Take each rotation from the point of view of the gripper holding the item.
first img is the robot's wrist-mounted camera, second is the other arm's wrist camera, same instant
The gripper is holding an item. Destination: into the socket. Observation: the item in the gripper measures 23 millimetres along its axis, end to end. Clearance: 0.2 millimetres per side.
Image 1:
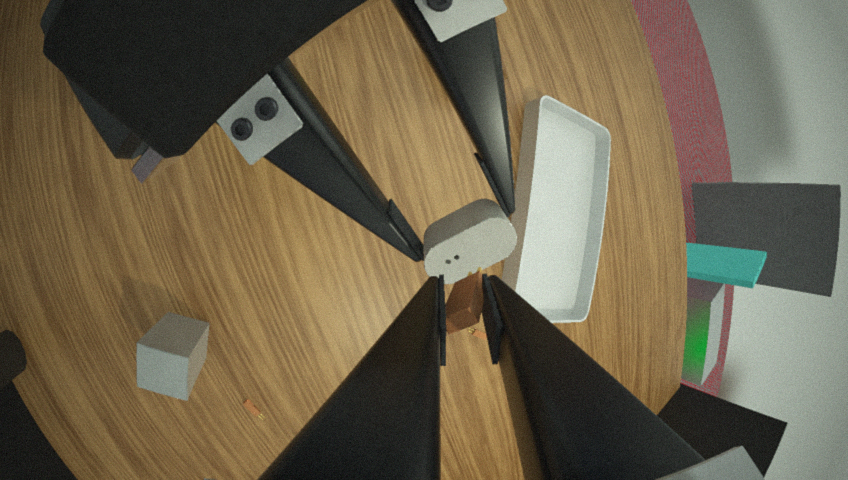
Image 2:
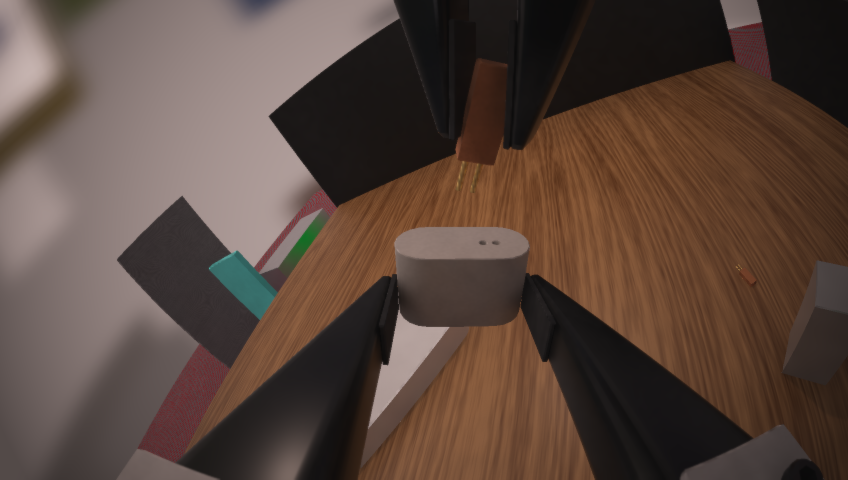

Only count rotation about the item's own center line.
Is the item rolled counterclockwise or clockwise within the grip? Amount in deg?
31° counterclockwise
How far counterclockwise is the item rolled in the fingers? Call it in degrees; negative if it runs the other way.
31
